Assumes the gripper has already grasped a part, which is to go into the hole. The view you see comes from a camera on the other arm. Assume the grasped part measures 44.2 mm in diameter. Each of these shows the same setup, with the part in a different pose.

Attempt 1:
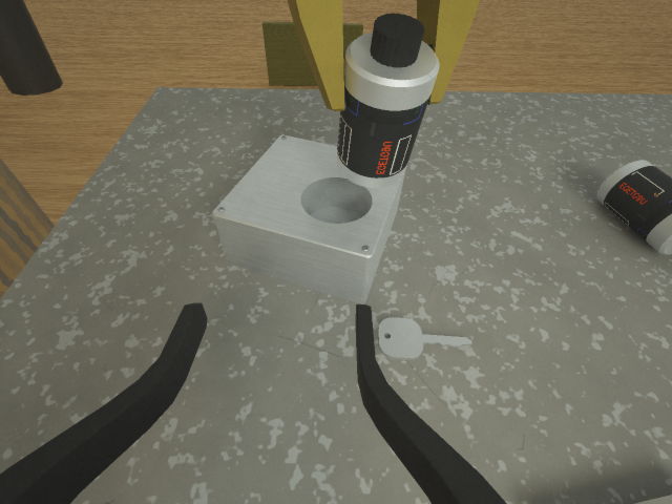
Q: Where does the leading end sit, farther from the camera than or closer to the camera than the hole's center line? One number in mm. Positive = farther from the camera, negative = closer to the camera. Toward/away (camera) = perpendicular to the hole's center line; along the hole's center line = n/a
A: 7.1
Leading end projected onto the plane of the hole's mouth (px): (367, 194)

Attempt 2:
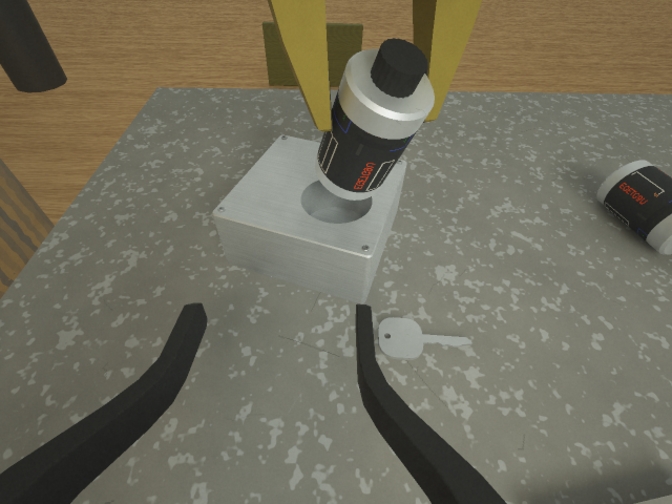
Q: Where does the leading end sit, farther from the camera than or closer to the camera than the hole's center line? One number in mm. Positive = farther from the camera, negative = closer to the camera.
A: 0.8
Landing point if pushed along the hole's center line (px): (346, 198)

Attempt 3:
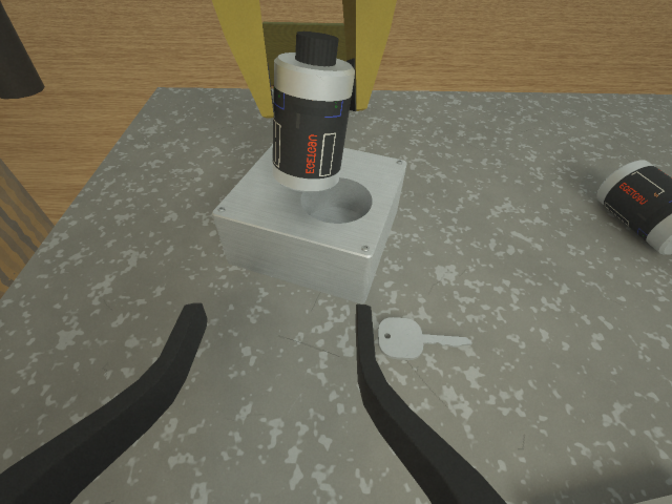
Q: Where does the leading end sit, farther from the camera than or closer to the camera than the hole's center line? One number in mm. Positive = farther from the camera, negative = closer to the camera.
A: 9.1
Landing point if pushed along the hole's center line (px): (306, 190)

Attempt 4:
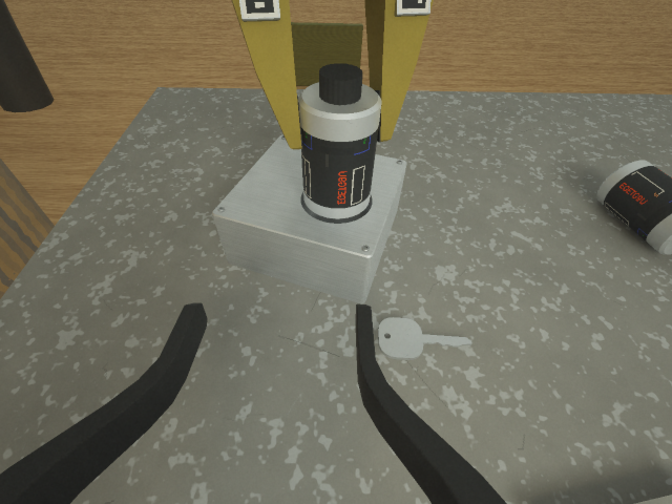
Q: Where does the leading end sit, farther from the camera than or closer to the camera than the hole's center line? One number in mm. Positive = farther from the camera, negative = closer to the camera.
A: 0.0
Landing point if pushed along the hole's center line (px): (336, 198)

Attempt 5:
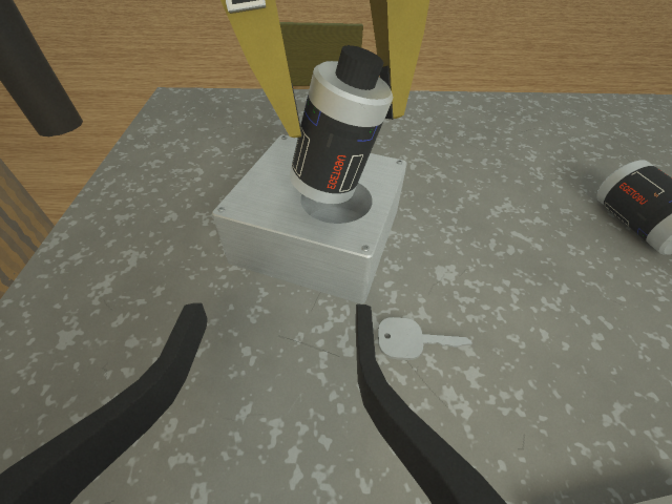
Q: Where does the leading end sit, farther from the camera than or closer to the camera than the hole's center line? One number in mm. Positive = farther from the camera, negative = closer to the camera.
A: 4.8
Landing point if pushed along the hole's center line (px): (321, 194)

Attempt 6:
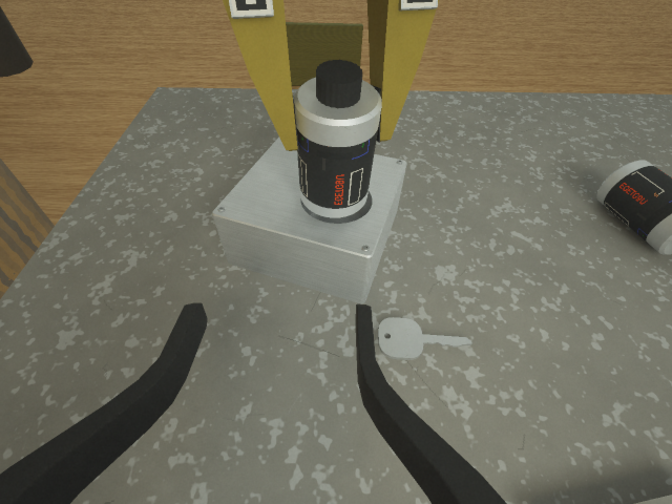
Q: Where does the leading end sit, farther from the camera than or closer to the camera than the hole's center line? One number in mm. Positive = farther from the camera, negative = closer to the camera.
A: -1.9
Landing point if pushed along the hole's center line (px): (333, 200)

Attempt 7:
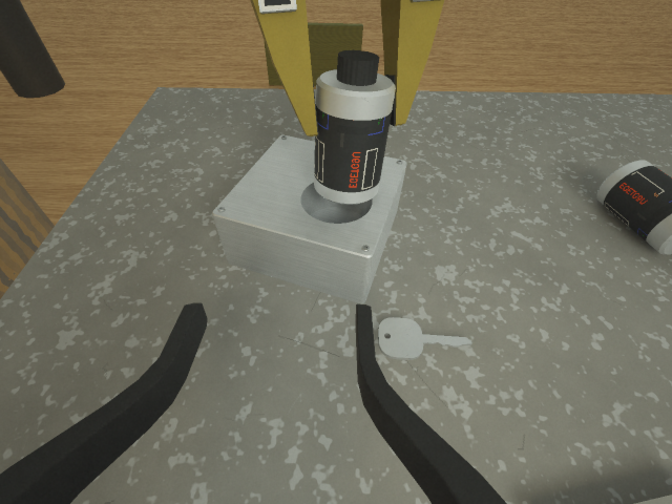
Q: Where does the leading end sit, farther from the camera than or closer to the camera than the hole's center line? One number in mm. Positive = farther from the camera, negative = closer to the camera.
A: 9.1
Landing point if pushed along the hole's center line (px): (345, 190)

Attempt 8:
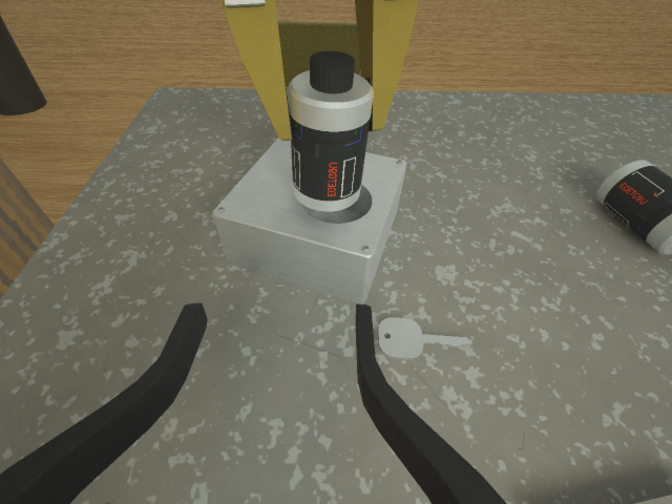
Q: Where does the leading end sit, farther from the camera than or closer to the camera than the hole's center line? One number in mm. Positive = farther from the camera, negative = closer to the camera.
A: 0.2
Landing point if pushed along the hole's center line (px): (326, 198)
